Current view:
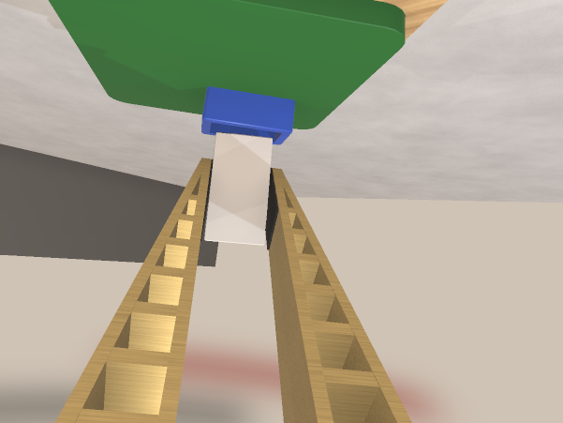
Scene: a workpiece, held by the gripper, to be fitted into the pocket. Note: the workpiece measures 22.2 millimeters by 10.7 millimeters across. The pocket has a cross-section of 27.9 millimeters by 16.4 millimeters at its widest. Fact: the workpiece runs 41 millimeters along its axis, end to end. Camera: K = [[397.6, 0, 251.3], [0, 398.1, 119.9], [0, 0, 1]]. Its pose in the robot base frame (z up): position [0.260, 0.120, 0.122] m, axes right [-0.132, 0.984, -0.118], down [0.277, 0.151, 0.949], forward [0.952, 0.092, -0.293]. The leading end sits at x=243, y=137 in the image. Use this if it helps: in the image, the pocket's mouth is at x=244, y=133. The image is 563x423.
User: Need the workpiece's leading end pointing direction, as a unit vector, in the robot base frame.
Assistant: [-0.06, -0.04, -1.00]
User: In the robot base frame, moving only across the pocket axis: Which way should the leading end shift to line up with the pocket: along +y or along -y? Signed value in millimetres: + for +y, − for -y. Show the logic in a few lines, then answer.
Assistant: Move right ≈ 0.2 mm, along [-0.08, 1.00, 0.00]
Move to the far side ≈ 0.3 mm, along [1.00, 0.08, 0.00]
y: 0.2 × 1.0 + 0.3 × 0.08 = 0.2 mm
Answer: 0.2
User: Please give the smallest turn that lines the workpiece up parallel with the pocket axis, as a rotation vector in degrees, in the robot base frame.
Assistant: [2, -4, 0]
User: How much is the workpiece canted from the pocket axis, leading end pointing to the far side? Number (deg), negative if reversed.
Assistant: -4
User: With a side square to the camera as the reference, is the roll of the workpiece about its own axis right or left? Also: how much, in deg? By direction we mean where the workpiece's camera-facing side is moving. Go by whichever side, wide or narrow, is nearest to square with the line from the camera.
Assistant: Right, 5 degrees
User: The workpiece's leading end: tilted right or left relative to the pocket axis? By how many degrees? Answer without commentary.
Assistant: Left, 2 degrees
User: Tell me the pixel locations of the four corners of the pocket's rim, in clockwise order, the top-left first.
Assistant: x=211, y=122, x=282, y=133, x=274, y=142, x=209, y=132
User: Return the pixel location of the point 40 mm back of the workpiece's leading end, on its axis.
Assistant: x=233, y=240
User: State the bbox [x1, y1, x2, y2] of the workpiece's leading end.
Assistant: [215, 131, 272, 142]
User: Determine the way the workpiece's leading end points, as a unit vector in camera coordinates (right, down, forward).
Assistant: [0.09, -0.97, 0.23]
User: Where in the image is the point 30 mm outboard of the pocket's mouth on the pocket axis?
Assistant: x=234, y=208
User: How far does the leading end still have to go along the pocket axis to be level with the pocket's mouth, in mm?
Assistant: 1.8 mm
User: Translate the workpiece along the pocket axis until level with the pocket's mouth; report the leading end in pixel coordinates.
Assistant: x=243, y=132
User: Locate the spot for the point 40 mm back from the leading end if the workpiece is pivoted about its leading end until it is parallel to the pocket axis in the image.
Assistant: x=230, y=239
